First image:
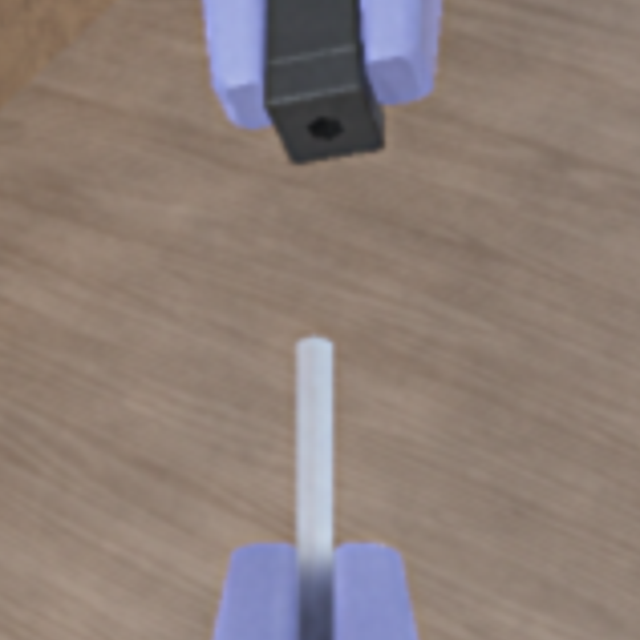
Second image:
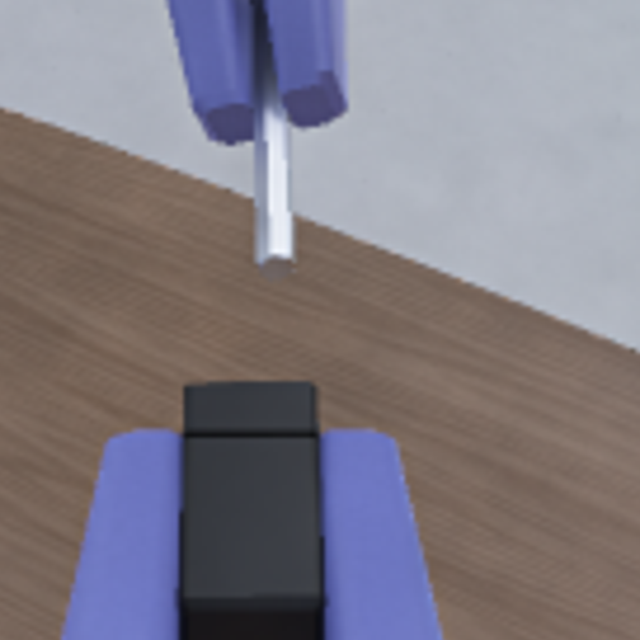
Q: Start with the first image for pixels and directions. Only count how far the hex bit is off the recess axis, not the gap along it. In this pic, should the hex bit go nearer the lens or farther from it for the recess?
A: Nearer
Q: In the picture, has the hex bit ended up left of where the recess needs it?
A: Yes
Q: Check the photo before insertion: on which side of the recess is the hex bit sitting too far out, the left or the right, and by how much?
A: The left, 1.2 mm
